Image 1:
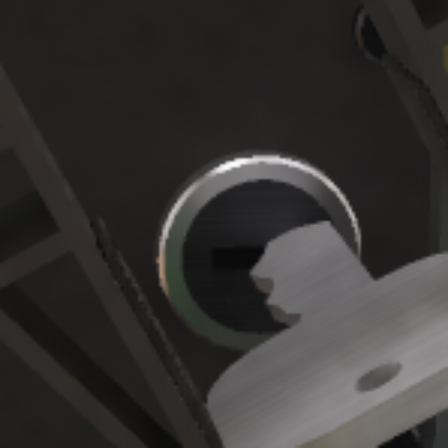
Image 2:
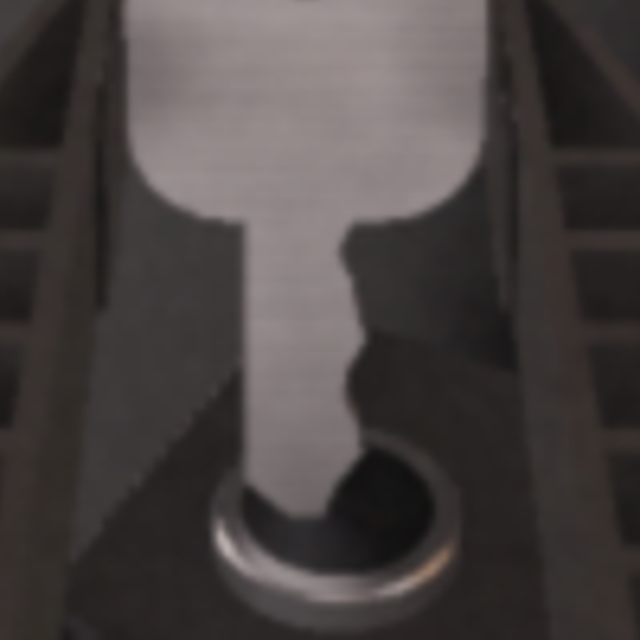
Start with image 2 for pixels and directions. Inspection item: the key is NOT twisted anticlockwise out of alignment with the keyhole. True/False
False
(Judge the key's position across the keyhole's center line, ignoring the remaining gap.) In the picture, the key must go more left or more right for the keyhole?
More right
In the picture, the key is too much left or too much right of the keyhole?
Too much left
